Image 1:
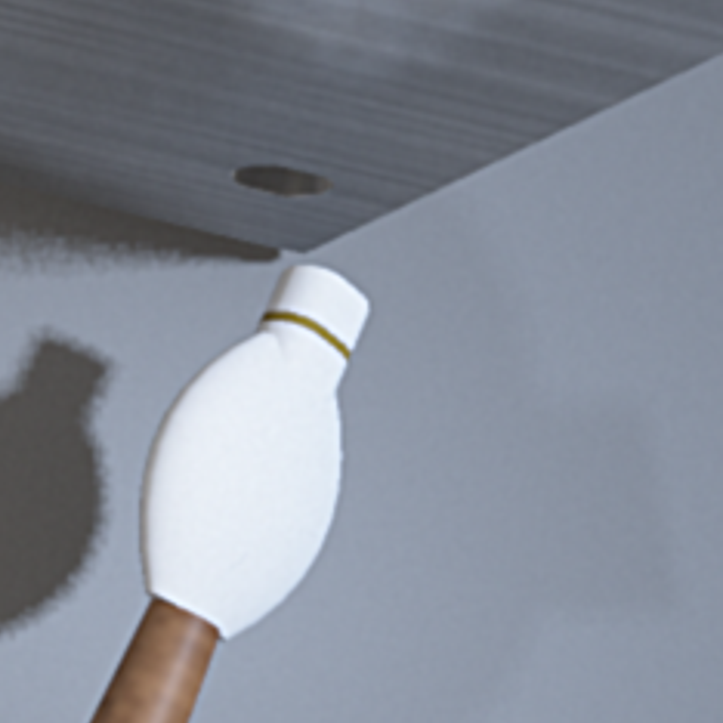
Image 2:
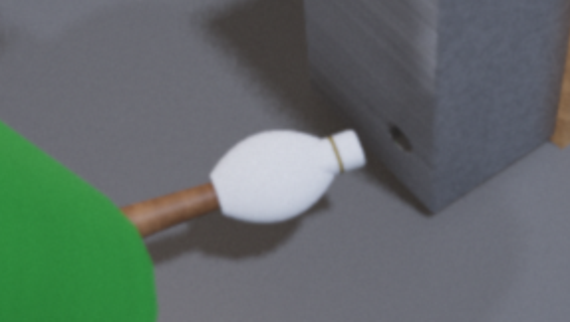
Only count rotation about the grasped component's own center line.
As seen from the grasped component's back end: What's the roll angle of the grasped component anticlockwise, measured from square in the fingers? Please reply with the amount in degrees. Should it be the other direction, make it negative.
-22
